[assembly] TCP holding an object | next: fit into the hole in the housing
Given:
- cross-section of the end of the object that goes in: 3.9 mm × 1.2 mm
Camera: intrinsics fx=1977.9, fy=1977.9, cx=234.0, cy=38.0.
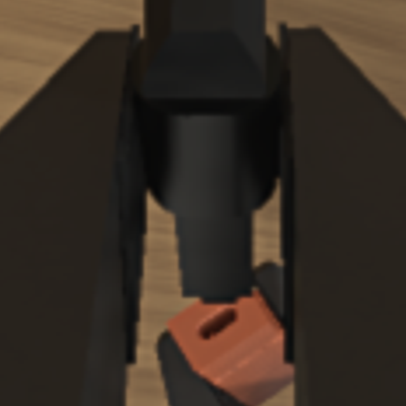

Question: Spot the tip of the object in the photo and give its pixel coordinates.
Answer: (219, 298)

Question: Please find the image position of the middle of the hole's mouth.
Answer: (217, 322)

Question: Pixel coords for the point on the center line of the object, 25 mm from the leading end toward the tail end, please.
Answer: (213, 193)

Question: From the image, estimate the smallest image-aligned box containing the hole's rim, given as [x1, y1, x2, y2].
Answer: [197, 306, 236, 338]

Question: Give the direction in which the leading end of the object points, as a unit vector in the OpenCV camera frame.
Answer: [0.01, 0.47, 0.88]

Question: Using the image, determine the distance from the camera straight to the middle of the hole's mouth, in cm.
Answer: 20.2 cm

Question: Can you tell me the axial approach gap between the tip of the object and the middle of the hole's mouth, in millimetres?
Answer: 12.1

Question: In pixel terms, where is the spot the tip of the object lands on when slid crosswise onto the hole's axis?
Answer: (183, 296)

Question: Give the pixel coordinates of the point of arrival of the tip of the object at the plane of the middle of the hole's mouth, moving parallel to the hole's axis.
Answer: (250, 324)

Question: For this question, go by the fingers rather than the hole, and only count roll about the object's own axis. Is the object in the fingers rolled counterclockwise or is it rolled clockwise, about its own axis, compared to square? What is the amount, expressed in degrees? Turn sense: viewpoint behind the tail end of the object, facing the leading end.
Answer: 0 deg

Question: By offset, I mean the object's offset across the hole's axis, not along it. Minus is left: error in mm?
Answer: 3.5 mm

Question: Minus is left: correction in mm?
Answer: -3.5 mm

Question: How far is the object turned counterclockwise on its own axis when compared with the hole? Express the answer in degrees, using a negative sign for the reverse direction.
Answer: -31

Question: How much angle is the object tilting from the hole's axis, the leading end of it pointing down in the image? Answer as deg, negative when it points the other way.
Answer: 8

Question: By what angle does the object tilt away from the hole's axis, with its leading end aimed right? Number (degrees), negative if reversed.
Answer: -14

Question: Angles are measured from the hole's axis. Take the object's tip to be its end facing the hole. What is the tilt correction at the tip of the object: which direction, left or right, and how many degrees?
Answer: Right, 14°

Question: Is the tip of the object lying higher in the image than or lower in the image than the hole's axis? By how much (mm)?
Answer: 0.4 mm lower
